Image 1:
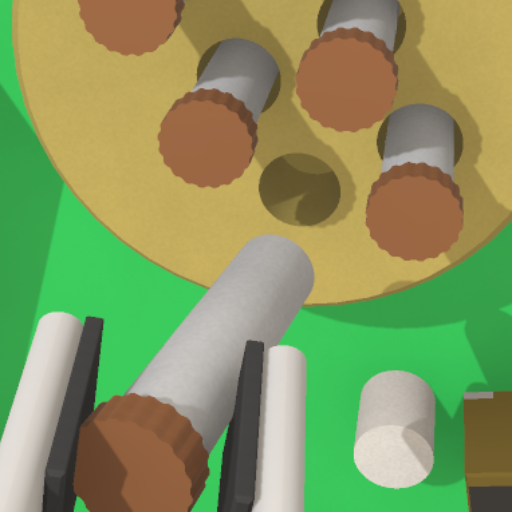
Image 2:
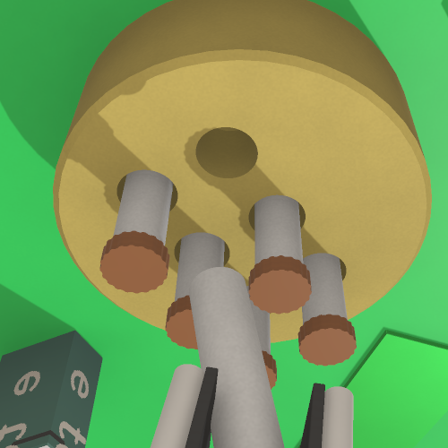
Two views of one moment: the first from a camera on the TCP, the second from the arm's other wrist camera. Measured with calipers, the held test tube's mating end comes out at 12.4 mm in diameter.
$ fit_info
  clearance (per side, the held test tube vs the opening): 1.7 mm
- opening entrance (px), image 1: (299, 190)
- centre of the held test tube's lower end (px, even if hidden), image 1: (277, 268)
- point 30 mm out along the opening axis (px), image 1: (275, 272)
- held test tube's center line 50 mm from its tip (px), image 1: (135, 467)
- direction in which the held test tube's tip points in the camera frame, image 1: [0.32, -0.34, 0.89]
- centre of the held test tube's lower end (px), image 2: (216, 284)
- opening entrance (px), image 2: (226, 153)
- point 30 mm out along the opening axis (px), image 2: (223, 229)
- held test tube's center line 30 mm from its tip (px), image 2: (239, 397)
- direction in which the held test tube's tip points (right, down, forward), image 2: [-0.26, -0.68, 0.68]
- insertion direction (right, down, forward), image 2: [-0.09, -0.66, 0.75]
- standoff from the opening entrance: 40 mm
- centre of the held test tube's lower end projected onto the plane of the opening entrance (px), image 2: (222, 176)
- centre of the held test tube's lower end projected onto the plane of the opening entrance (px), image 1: (310, 156)
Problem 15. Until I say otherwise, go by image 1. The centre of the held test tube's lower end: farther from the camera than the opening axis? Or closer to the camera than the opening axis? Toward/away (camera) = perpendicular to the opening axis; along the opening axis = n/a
closer
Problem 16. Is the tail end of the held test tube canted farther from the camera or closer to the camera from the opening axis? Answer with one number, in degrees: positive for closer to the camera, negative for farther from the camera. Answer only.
1.0
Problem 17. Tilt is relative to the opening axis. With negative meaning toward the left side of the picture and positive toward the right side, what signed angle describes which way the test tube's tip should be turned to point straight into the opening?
-10.4°
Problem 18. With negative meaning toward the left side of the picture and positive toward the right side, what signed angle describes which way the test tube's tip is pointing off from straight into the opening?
+10.4°
